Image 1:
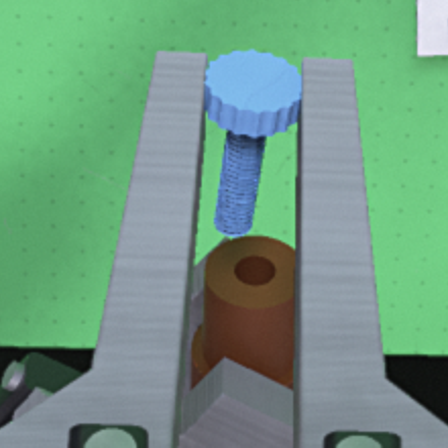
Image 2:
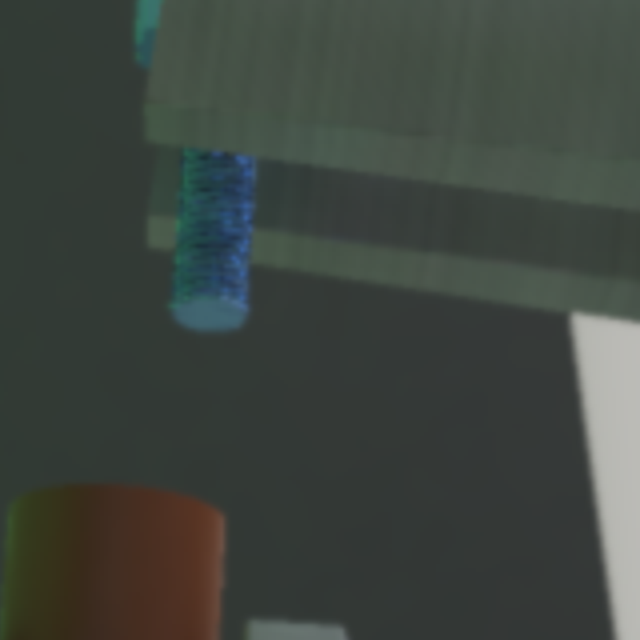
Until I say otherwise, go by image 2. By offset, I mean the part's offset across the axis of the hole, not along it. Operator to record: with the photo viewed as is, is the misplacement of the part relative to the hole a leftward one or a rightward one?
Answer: Rightward
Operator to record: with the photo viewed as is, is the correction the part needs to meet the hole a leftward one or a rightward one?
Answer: Leftward
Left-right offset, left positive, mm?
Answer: -4.9 mm
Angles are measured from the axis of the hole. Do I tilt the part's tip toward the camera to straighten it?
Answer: No.
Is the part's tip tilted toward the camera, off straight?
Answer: Yes.
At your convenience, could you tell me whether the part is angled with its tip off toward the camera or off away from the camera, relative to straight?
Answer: Toward
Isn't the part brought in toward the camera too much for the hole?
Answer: Yes
